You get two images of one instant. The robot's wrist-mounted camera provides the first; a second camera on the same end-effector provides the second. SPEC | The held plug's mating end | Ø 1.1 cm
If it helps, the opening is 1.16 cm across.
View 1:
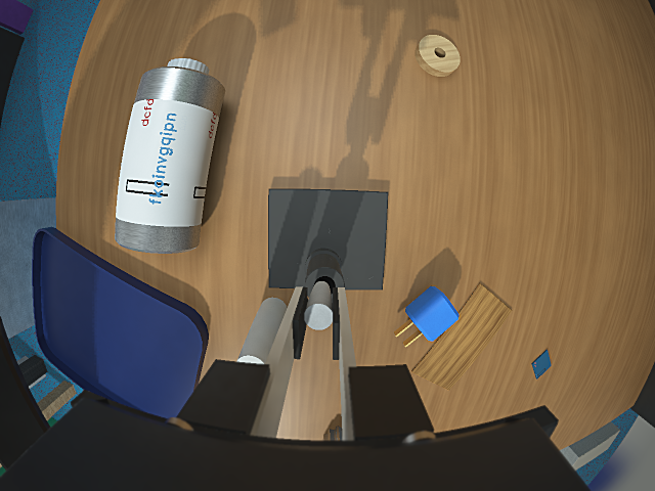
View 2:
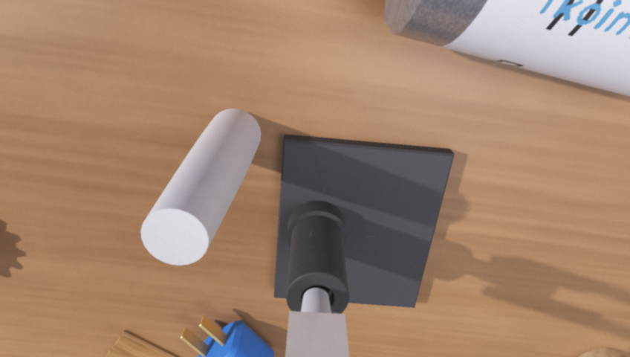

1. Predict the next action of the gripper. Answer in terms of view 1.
Swing the held plug's rear end 2° right, pivoting on its tip. Shift the held plug 1.7 mm right and 0.6 mm to the near side. Then slide it straight in.

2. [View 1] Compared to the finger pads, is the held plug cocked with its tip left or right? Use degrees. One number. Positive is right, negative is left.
0

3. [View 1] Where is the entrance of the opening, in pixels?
[324, 286]

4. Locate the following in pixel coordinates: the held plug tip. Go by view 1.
[321, 288]

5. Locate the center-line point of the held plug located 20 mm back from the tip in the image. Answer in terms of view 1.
[320, 302]

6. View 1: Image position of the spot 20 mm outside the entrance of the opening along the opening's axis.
[325, 299]

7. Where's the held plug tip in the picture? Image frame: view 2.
[316, 298]

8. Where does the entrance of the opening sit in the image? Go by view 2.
[317, 298]

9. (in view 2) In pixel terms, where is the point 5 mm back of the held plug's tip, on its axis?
[316, 308]

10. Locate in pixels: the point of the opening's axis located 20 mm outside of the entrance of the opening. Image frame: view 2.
[318, 346]

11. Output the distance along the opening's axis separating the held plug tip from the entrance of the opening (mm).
1.7

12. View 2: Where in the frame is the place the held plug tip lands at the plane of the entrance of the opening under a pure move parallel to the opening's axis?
[315, 294]

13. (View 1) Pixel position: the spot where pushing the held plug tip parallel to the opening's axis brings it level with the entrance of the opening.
[321, 287]
